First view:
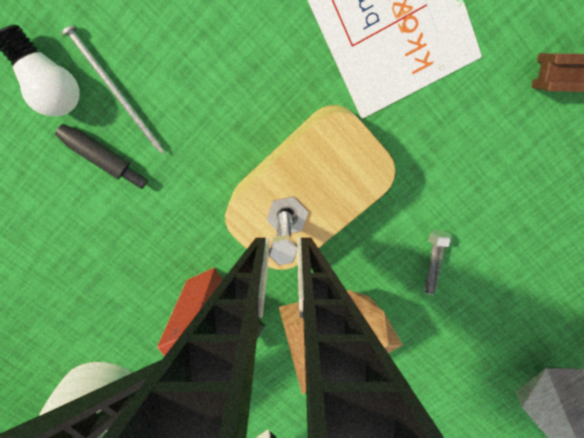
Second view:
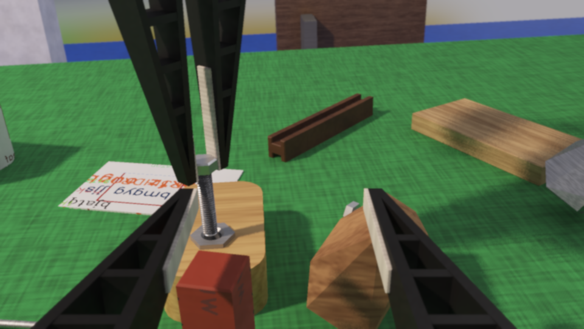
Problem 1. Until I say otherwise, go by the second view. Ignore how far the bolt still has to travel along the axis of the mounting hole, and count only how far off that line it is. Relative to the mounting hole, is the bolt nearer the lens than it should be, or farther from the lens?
Nearer

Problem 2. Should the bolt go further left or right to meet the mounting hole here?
right

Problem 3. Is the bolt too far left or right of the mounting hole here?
left

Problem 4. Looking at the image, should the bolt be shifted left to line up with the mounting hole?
No
